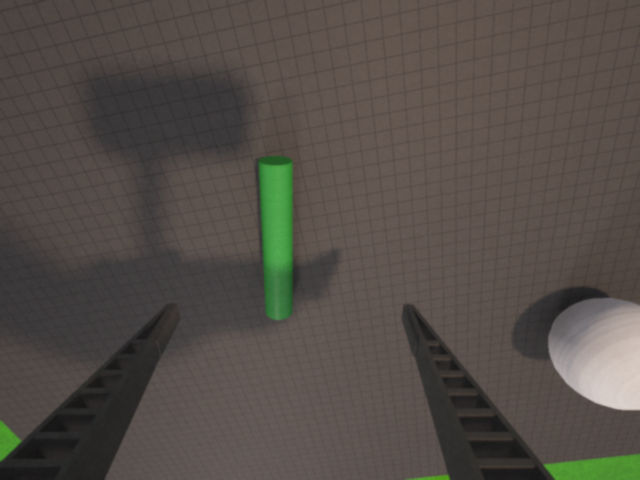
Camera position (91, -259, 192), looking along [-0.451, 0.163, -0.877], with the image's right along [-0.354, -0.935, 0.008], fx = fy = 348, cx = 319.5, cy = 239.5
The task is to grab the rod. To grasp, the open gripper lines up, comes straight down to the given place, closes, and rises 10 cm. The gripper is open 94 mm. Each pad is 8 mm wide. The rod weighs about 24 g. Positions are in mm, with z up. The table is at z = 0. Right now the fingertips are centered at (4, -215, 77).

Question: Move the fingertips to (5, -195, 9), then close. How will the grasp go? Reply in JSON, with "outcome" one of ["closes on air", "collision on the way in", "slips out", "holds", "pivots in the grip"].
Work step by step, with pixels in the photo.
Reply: Open fingertips: (188, 244) and (345, 245)
Their height above the table: 9 mm
Way in: clear.
The fingers overlap it by 9 mm from their tips.
Width at the pads: 18 mm
Once gripped, the pads press on it head-on.
Weight: about 24 g
Center of mass: (277, 244), 0 mm horizontally from the middle of where it's gripped
The pads can hold that.
Answer: {"outcome": "holds"}

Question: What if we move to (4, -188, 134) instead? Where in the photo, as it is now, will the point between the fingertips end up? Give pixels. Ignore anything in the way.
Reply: (193, 466)

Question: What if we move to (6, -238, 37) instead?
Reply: (337, 243)

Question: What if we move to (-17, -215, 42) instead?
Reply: (310, 295)
